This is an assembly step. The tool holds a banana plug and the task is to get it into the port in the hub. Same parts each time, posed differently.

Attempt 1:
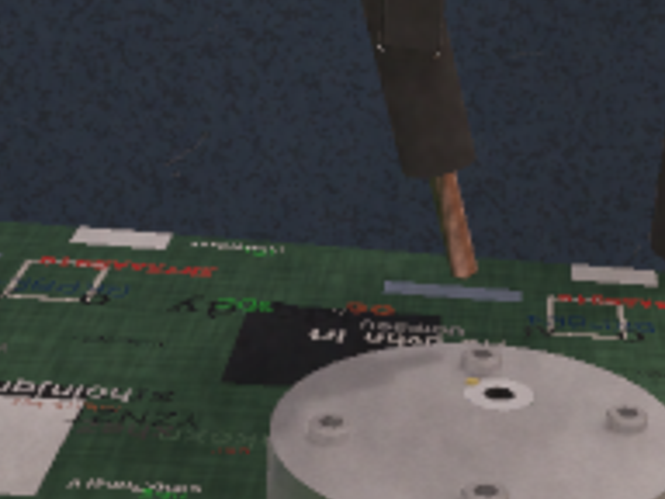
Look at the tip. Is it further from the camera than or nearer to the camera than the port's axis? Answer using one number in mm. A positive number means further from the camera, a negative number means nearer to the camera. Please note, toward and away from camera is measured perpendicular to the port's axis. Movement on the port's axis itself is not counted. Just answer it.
+15.4
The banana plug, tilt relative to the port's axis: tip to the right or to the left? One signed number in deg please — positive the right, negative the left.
+16
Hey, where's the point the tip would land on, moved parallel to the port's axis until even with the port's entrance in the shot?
[458, 346]

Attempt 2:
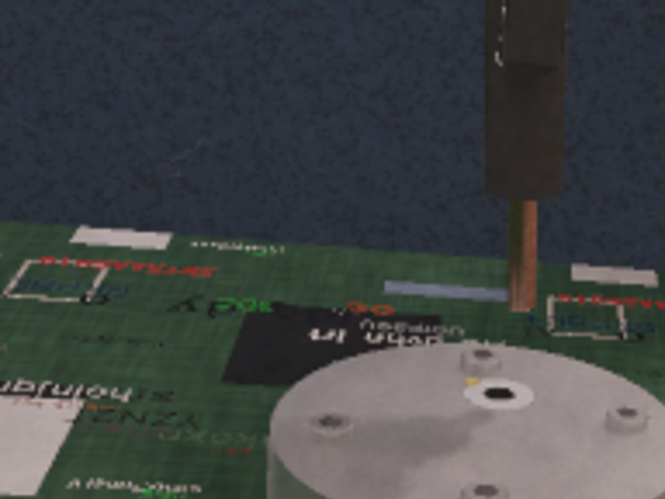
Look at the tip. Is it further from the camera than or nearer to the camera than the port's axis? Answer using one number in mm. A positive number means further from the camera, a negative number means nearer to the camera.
-1.6
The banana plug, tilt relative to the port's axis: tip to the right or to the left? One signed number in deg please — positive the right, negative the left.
+4
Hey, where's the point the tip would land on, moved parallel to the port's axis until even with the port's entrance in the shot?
[512, 400]

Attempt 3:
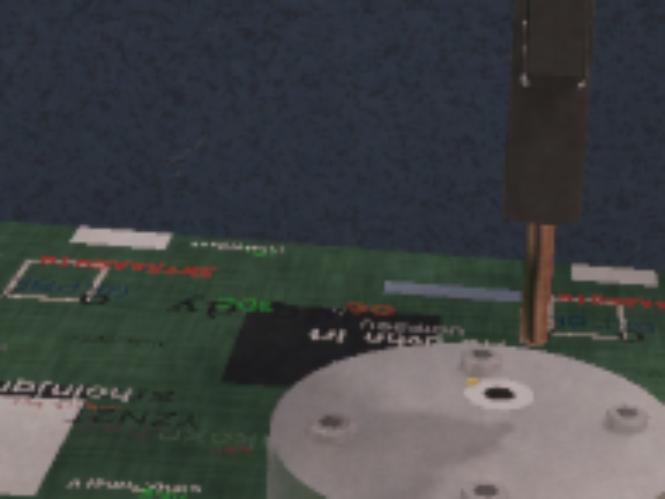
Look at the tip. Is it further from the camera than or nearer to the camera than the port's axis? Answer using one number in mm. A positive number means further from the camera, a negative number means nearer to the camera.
-6.2
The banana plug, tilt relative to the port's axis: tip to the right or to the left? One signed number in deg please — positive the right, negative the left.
+2
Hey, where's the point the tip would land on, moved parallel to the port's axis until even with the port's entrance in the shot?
[525, 415]

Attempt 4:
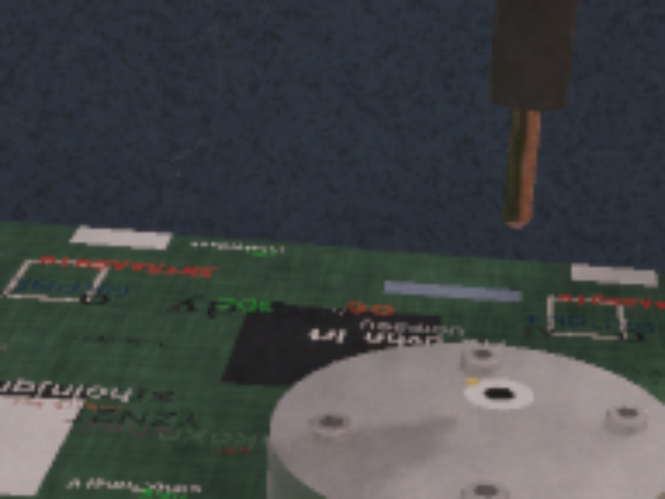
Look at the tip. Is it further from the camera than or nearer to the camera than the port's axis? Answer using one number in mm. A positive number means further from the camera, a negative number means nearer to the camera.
0.0
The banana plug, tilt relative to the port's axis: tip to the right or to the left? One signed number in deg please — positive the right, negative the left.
0
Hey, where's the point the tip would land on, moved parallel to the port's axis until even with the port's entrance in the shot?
[499, 394]

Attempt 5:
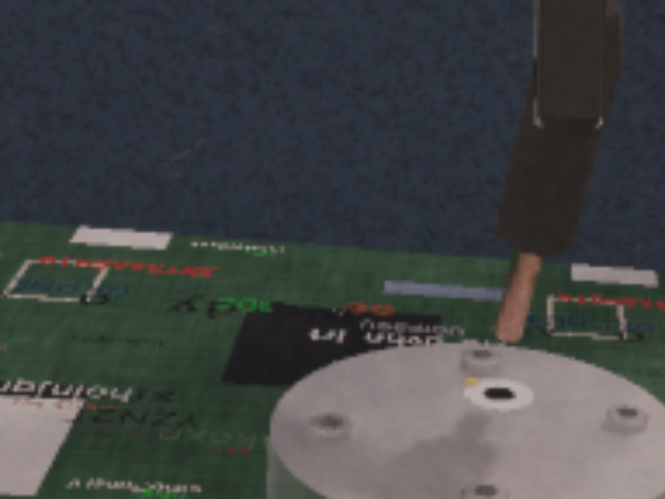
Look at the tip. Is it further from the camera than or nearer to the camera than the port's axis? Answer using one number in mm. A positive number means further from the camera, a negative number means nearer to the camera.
-3.8
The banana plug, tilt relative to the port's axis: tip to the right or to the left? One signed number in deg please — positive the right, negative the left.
-7
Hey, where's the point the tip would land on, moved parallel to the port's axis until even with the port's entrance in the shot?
[500, 406]
